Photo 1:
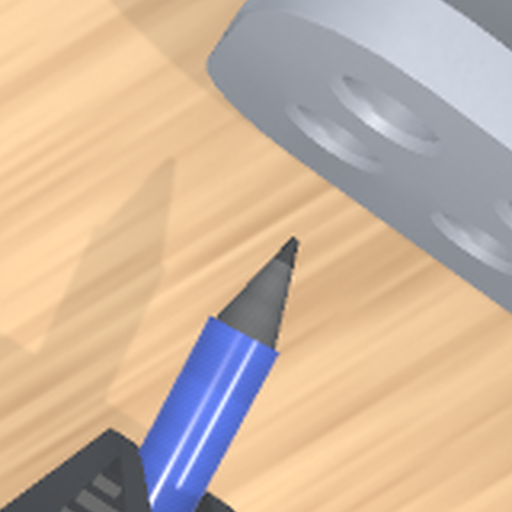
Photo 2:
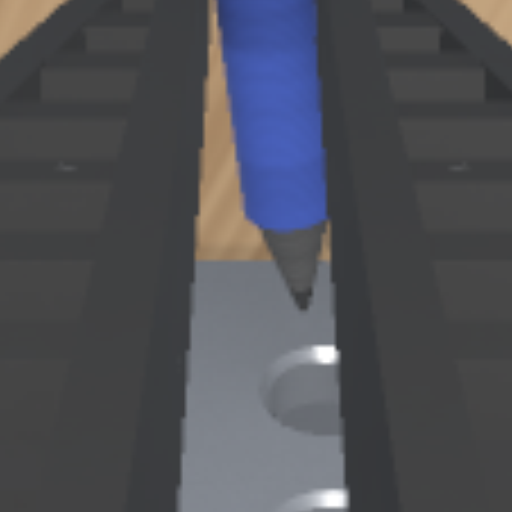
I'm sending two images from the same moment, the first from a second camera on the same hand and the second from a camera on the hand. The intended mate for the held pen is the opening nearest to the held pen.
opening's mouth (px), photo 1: x=334, y=139
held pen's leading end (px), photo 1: x=295, y=238
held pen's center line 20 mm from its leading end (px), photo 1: x=207, y=404
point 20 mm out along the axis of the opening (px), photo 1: x=230, y=296
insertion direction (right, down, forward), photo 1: [0.56, -0.83, -0.07]
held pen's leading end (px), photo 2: x=303, y=308
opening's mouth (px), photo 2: x=325, y=389
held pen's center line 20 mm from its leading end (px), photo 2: x=280, y=122
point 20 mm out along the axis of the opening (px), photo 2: x=328, y=222
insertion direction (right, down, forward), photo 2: [0.00, 0.88, 0.48]
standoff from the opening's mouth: 11.2 mm
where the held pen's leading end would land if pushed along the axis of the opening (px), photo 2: x=302, y=400
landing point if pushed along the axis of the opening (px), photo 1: x=354, y=150
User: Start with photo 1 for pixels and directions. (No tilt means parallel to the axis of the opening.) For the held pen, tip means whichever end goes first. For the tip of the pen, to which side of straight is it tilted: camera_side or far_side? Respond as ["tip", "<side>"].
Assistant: ["tip", "camera_side"]
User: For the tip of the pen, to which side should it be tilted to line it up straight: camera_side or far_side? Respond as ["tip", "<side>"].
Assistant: ["tip", "far_side"]
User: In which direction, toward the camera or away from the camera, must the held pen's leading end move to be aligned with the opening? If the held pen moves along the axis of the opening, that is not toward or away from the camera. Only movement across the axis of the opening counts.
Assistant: away
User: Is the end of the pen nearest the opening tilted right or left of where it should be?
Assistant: left
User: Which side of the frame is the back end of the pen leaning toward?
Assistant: Right
